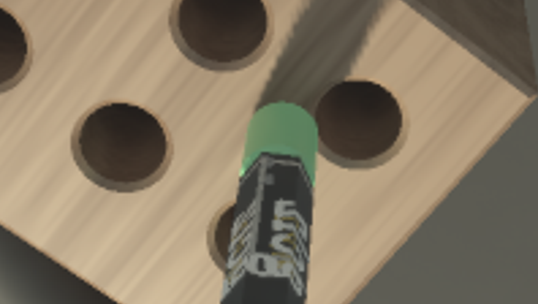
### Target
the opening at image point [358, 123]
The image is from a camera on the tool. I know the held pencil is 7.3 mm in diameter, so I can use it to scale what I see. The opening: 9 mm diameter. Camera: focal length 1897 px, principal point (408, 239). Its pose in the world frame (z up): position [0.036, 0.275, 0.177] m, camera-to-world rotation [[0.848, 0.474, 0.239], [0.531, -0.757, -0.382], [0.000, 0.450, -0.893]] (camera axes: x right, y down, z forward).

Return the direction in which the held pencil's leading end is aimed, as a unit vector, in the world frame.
[-0.01, 0.00, -1.00]
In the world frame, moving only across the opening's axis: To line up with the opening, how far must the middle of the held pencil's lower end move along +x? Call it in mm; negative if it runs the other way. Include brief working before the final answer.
Move right ≈ 7.5 mm, along [0.90, 0.43, 0.00]
Move to the far side ≈ -1.7 mm, along [0.43, -0.90, 0.00]
x: 7.5 × 0.9 + -1.7 × 0.43 = 6.0 mm
Answer: +6.0
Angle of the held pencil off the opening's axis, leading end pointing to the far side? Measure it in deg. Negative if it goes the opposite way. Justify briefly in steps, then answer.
Leading end at (283, 131)
30 mm back along its center line: (267, 269)
If it were straight, that would be at (262, 267)
The difference has a component of 1.2 px to the far side
At about 10.06 px/mm, that's 1.2 / 10.06 = 0.1 mm
Its rear end leans asin(0.1 / 30) = 0° that way
Answer: 0
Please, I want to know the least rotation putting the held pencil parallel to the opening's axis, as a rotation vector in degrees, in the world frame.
[0, -1, 0]
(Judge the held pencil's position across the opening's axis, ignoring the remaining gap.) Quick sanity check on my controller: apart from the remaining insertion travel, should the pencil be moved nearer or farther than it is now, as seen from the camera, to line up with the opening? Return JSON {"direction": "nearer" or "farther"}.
{"direction": "nearer"}
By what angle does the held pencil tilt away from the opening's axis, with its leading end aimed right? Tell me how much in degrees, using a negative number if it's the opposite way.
-1
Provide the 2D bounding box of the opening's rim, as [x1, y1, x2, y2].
[314, 82, 402, 163]
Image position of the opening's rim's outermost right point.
(401, 127)
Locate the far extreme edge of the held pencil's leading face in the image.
(280, 154)
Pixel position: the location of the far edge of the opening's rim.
(353, 163)
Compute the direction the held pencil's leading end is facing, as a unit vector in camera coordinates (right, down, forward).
[-0.01, -0.46, 0.89]
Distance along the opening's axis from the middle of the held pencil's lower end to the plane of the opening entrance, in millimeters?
0.2 mm
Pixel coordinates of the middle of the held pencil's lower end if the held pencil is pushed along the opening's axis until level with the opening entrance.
(283, 130)
